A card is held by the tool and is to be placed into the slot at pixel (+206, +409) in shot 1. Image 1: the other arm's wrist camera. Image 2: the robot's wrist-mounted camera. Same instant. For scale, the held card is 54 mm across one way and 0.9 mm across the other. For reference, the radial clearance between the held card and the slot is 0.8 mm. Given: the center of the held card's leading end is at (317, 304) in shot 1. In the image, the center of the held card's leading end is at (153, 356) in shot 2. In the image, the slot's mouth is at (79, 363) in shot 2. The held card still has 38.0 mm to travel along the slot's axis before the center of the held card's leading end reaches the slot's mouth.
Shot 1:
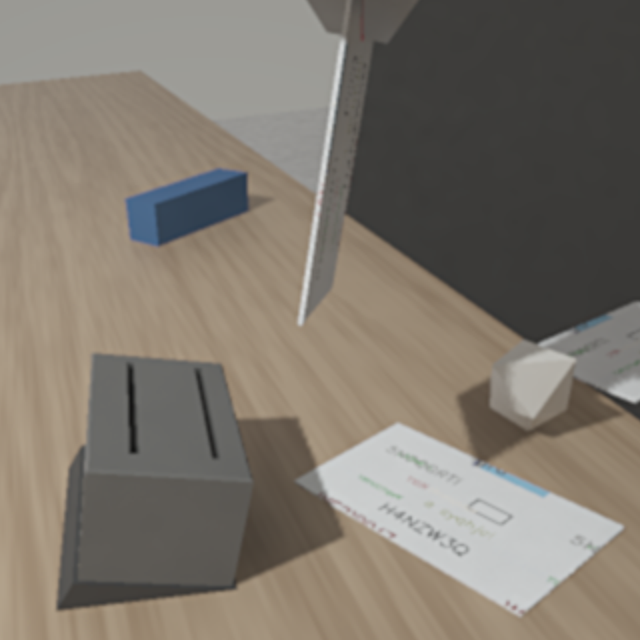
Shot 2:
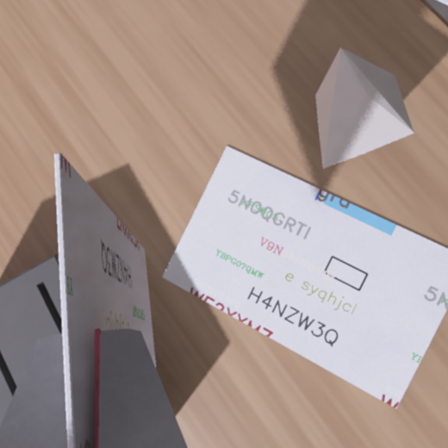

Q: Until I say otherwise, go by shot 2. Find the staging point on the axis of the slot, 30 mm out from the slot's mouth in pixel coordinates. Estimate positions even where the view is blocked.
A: (62, 379)

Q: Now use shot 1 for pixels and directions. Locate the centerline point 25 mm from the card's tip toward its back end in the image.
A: (332, 210)

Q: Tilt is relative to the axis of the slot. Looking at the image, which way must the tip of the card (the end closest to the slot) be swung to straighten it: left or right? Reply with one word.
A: left

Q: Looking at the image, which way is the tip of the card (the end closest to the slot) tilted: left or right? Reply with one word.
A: right

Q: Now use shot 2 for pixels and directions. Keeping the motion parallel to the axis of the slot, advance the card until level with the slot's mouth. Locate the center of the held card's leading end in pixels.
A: (157, 340)

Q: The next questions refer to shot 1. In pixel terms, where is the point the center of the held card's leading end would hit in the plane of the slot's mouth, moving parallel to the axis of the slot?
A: (290, 423)

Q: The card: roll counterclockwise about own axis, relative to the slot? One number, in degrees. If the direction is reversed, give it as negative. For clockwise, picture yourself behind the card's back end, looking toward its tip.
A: -23.4

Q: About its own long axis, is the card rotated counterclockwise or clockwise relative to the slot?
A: clockwise

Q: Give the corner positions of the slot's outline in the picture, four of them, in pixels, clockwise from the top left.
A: (194, 367), (201, 368), (221, 459), (212, 458)

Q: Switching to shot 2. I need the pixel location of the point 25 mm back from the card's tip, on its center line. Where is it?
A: (139, 357)

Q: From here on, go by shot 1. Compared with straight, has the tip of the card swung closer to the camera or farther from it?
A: closer

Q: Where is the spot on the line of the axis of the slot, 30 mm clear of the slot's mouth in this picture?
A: (220, 316)
